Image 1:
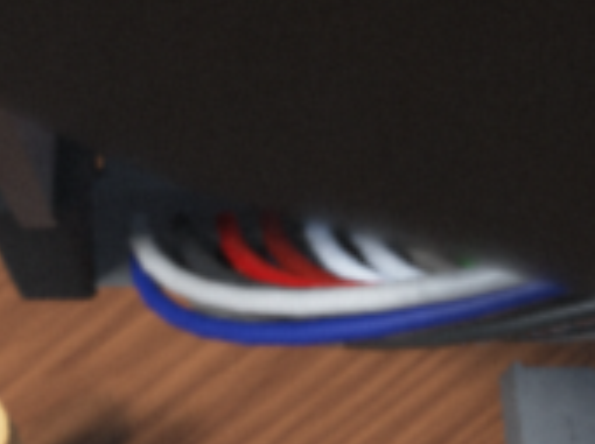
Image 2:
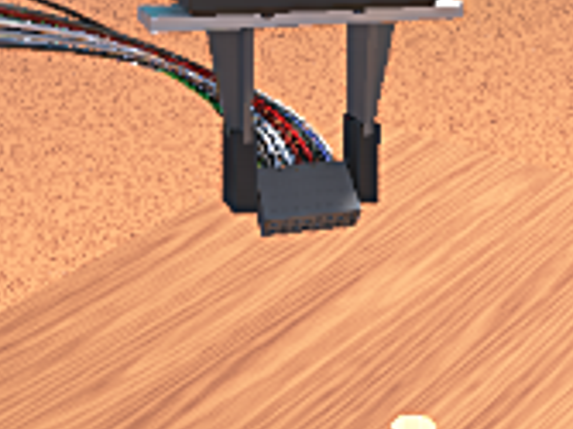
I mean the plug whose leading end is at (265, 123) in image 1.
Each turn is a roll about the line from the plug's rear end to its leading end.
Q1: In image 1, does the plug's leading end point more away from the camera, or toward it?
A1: Away
